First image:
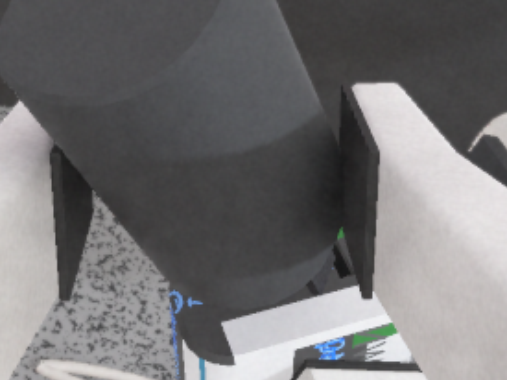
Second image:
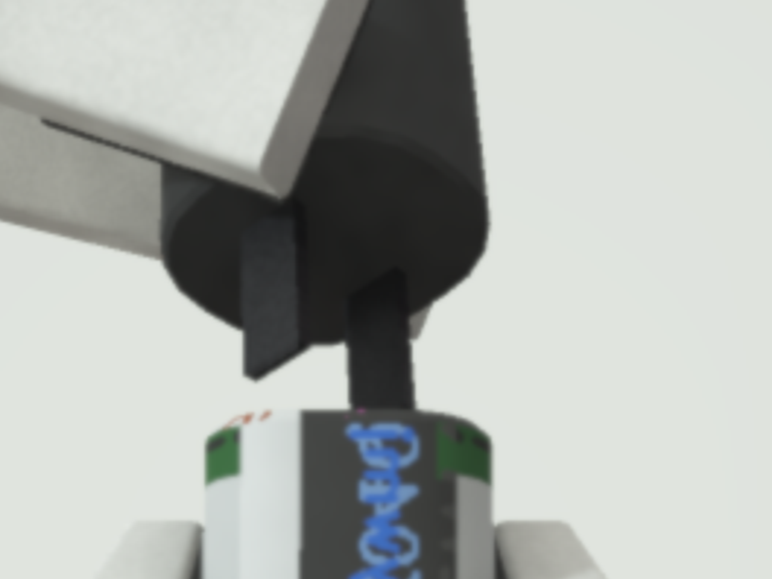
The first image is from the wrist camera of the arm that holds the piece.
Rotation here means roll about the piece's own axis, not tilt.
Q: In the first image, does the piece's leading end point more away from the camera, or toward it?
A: Away
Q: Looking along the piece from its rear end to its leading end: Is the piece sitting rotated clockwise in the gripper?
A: Yes
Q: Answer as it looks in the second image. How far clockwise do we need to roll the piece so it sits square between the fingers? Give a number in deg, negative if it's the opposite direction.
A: 24
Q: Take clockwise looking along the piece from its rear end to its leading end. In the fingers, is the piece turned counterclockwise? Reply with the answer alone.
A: No
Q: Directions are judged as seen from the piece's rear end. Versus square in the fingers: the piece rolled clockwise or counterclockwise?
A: Clockwise
